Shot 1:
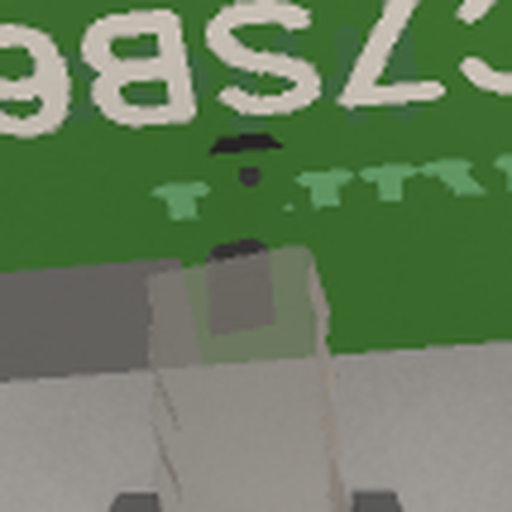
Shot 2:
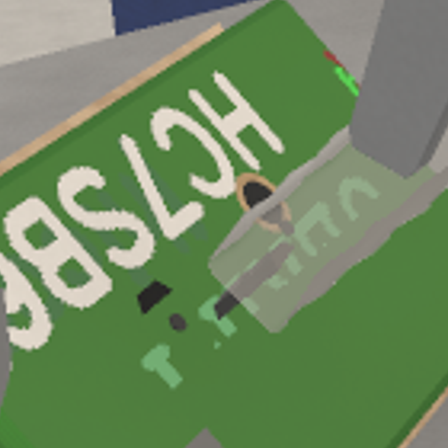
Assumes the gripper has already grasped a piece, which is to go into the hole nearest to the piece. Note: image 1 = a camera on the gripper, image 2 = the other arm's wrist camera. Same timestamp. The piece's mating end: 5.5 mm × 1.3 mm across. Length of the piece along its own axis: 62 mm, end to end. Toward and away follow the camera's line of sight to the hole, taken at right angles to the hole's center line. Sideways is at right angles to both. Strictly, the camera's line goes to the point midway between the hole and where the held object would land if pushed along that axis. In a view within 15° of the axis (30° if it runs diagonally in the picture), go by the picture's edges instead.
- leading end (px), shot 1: [234, 246]
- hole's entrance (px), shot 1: [244, 143]
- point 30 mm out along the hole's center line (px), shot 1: [245, 420]
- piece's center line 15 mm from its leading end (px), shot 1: [244, 382]
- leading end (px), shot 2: [222, 303]
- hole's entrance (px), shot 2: [152, 295]
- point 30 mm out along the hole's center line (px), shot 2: [345, 127]
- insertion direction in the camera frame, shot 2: [-0.68, 0.57, 0.46]
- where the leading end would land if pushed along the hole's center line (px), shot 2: [179, 340]
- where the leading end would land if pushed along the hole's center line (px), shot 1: [235, 188]

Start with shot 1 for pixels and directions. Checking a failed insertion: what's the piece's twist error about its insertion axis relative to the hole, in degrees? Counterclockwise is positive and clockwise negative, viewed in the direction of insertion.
6.7°

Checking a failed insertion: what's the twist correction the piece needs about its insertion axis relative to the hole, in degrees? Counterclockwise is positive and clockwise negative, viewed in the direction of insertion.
-6.7°

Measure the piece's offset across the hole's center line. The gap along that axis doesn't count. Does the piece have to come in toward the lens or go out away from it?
in

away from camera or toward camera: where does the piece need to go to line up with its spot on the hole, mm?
toward camera, 5 mm

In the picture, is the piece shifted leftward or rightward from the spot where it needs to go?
It's shifted leftward.

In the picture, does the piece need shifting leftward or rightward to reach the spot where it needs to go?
It needs shifting rightward.
